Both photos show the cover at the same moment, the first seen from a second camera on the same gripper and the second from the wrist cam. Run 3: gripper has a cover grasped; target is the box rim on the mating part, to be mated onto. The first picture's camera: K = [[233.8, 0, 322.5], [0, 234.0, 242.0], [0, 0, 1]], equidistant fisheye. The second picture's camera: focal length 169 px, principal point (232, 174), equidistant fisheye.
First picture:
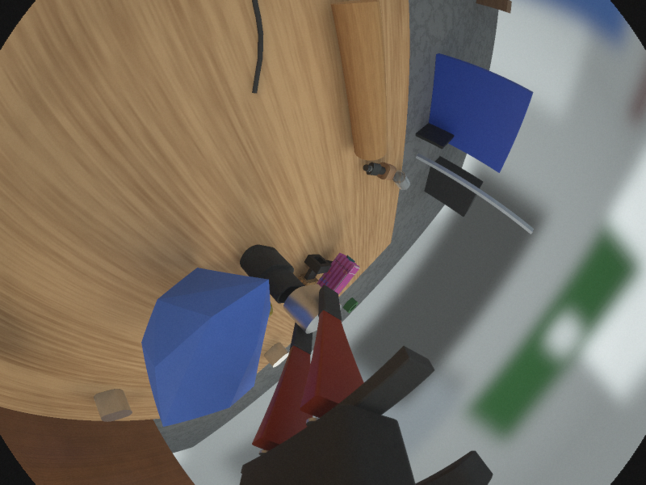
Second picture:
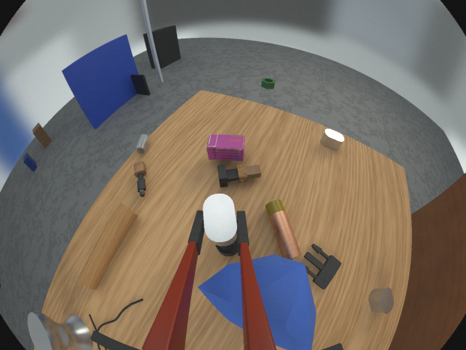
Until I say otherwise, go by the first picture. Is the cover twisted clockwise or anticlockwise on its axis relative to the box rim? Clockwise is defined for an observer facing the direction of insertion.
anticlockwise

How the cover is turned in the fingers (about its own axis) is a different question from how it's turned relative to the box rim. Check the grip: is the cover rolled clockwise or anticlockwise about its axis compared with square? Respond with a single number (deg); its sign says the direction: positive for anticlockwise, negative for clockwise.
7

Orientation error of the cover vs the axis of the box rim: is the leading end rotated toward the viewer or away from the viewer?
away

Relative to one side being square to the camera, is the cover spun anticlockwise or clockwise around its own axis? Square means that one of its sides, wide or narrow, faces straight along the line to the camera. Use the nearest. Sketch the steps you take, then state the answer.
Across its leading end, its midline runs from (295, 308) to (309, 284)
Square to the camera, that would run from (291, 307) to (313, 286)
So it's rolled about 33° anticlockwise
Final answer: anticlockwise

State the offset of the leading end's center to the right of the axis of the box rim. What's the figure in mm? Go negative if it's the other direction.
4.2

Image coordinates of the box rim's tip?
(292, 294)

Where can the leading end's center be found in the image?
(302, 297)

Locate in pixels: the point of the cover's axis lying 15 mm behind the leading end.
(315, 310)

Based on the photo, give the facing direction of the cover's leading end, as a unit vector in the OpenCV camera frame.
[-0.68, -0.55, 0.49]

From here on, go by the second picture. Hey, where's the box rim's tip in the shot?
(226, 229)

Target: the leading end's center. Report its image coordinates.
(222, 224)

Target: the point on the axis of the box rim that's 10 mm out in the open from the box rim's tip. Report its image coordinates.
(226, 226)

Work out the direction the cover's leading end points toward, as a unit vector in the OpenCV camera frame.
[0.04, 0.52, 0.86]

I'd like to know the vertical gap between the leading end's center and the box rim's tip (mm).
7.0 mm

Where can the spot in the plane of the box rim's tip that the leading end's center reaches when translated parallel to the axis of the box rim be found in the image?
(223, 227)

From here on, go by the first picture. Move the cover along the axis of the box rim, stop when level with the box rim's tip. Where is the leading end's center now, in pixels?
(296, 290)
